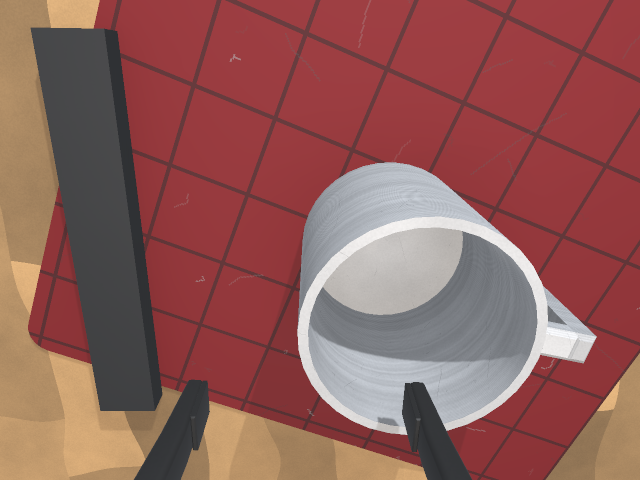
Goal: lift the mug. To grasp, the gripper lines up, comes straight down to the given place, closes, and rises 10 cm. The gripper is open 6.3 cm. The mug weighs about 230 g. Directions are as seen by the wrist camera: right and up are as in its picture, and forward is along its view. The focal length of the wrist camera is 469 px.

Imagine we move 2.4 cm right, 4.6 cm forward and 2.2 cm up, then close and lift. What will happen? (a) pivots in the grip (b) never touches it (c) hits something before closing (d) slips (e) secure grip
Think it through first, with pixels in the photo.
Open fingertips: (292, 307) and (441, 309)
Their height above the table: 4.6 cm
Way in: clear.
The fingers overlap it by 4.0 cm from their tips.
Width at the pads: 0.7 cm
Once gripped, the pads press on it head-on.
Weight: about 230 g
Center of mass: (410, 276), 4.5 cm horizontally from the middle of where it's gripped
The pads can hold that.
Answer: e

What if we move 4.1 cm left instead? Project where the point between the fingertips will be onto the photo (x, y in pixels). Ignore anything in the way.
(179, 396)

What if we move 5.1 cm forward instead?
(309, 357)

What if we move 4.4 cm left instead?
(170, 396)

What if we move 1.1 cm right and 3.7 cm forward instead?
(336, 366)

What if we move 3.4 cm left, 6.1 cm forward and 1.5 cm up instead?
(236, 318)

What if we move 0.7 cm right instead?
(329, 396)

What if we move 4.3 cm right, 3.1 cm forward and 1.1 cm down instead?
(418, 398)

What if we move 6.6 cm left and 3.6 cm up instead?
(103, 286)
